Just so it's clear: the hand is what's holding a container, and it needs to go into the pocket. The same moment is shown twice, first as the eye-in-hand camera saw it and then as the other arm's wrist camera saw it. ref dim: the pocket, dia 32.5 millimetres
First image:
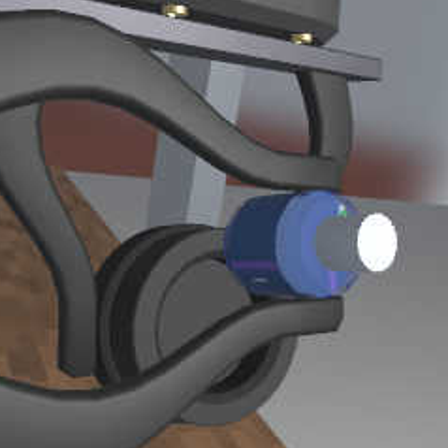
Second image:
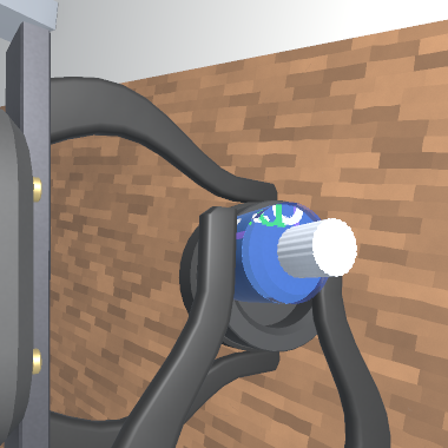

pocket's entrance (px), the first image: [224, 326]
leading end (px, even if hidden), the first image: [259, 245]
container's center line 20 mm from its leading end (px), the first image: [317, 244]
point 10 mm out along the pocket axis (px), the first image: [249, 329]
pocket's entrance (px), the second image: [282, 275]
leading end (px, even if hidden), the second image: [243, 259]
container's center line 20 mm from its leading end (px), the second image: [285, 253]
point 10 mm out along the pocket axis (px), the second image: [301, 275]
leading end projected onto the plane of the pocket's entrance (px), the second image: [227, 261]
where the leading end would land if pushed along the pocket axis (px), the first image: [235, 246]
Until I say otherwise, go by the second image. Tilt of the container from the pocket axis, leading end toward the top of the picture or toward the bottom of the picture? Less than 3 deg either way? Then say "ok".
ok
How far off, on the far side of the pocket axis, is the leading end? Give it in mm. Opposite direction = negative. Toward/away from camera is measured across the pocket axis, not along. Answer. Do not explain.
-18.6
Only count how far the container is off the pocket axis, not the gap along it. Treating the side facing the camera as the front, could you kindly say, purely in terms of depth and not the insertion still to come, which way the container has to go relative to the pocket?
Toward the back
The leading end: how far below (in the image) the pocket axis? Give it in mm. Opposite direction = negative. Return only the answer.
-5.4
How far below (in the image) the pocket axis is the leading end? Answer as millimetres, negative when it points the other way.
-5.4
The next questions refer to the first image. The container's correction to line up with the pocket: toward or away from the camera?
Toward
